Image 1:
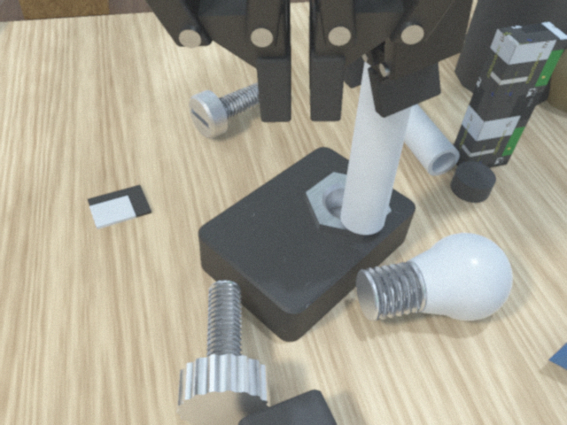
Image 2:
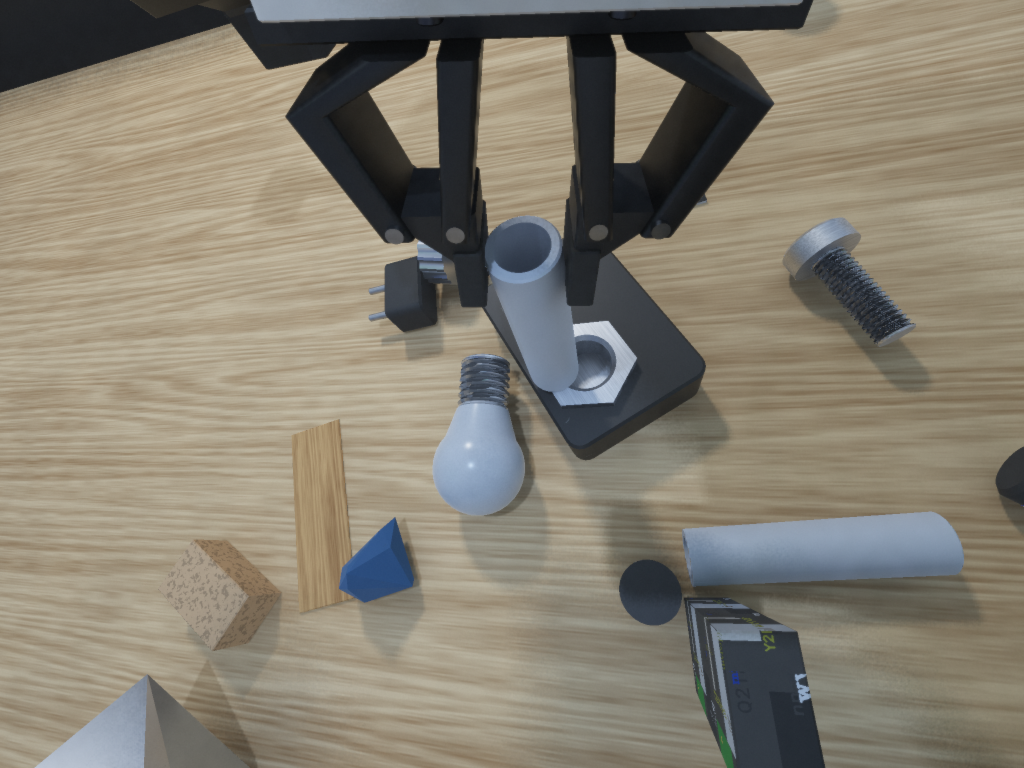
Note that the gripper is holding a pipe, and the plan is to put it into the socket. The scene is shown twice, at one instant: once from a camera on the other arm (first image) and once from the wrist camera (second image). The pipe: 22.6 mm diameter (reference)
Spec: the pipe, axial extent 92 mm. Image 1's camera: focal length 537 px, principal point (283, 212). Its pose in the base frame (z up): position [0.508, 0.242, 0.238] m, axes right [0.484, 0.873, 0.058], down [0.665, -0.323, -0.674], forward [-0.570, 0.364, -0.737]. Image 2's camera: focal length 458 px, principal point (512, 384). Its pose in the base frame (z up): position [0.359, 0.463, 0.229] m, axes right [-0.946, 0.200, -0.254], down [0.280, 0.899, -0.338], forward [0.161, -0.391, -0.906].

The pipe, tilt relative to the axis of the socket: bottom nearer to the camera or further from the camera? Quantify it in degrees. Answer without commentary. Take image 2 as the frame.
further, 1 degree
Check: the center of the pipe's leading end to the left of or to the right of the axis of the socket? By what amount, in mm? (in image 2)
left, 14.3 mm
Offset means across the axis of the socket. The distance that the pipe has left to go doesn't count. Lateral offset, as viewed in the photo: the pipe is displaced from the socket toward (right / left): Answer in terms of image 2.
Left
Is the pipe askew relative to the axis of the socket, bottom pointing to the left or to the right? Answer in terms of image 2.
left
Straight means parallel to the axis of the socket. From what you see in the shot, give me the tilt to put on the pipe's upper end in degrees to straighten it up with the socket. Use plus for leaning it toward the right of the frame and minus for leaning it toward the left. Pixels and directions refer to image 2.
-4°
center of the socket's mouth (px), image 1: (348, 201)
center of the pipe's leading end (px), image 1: (362, 218)
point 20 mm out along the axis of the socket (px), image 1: (354, 174)
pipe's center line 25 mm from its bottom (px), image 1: (369, 181)
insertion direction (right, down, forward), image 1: [-0.06, 0.67, 0.74]
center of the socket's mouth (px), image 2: (584, 362)
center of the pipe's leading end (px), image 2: (554, 368)
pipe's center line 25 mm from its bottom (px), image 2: (548, 346)
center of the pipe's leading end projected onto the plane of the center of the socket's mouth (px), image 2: (554, 369)
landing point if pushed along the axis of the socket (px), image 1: (362, 220)
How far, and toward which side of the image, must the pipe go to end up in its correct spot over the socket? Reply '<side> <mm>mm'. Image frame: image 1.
left 9.3mm
